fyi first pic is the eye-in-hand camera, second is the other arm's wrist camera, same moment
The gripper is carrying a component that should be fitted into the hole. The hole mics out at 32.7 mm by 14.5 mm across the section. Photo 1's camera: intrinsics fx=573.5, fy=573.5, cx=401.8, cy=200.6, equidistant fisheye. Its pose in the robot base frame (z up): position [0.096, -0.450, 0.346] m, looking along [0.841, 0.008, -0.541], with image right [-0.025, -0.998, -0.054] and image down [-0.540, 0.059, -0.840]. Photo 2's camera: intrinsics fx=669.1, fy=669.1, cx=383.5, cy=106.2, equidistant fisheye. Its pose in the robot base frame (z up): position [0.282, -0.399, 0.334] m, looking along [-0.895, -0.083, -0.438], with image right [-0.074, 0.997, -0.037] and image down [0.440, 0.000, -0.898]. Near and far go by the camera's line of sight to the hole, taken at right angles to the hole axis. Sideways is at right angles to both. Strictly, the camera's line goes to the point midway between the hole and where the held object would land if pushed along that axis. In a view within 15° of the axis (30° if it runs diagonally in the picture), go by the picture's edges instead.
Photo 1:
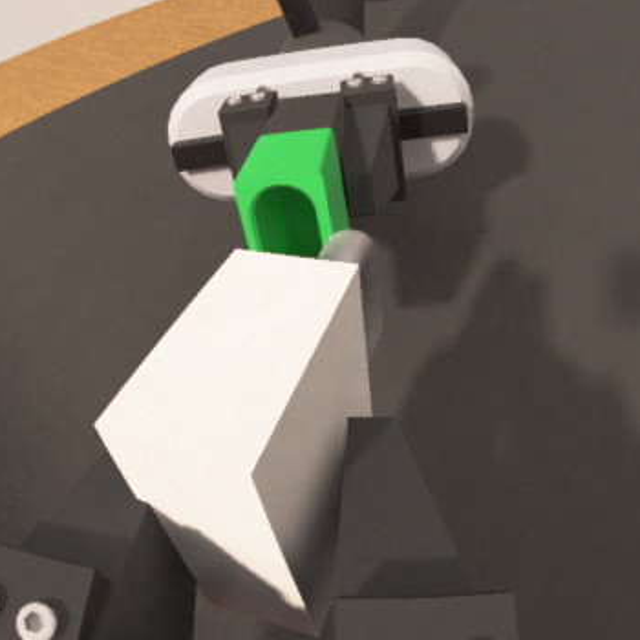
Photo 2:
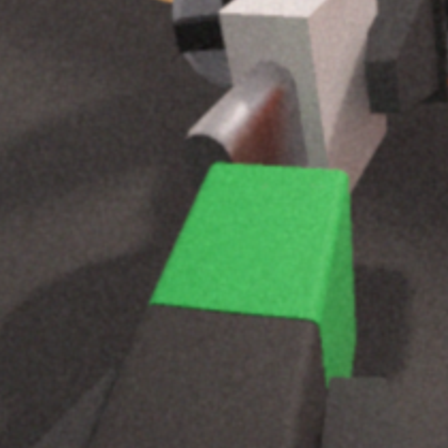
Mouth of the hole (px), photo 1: (292, 250)
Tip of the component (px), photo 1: (357, 286)
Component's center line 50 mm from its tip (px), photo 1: (260, 482)
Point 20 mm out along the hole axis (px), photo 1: (278, 303)
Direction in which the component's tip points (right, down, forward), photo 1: [0.22, -0.46, 0.86]
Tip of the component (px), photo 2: (218, 195)
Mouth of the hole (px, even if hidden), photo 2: (288, 263)
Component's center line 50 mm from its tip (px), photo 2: (322, 69)
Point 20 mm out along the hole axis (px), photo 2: (308, 187)
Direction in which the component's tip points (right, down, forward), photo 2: [-0.31, 0.50, -0.81]
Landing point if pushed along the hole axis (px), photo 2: (193, 256)
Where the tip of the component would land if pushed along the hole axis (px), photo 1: (360, 245)
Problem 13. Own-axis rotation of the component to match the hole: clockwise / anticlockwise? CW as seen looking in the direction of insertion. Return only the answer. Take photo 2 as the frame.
Anticlockwise
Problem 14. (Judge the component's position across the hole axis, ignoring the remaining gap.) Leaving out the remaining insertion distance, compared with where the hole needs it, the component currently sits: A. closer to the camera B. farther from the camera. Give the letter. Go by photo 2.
B
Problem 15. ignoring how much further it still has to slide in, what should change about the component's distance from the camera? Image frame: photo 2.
make it closer
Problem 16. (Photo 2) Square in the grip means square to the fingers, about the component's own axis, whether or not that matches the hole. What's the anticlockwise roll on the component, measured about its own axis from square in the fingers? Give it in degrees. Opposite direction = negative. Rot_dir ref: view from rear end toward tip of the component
+2
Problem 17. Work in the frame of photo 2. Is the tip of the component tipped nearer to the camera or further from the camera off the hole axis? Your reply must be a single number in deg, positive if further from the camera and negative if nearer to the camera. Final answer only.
+6
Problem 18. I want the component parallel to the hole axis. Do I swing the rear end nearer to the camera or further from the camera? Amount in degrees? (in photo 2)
Further, 6°
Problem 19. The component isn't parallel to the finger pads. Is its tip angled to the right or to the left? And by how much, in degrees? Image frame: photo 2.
Left, 15°
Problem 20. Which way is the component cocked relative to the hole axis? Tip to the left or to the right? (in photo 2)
Left
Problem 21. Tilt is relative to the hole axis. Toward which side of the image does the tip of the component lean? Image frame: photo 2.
Left
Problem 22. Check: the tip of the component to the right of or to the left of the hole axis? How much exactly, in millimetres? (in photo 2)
Left, 15.1 mm
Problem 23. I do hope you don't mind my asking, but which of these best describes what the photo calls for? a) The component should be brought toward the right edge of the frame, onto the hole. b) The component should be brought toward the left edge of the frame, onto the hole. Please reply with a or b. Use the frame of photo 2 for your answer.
a
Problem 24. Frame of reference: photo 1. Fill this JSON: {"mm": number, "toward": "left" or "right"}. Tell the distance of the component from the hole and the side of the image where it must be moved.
{"mm": 15.4, "toward": "left"}
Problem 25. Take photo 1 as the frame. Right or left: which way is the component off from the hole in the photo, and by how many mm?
Right, 15.4 mm
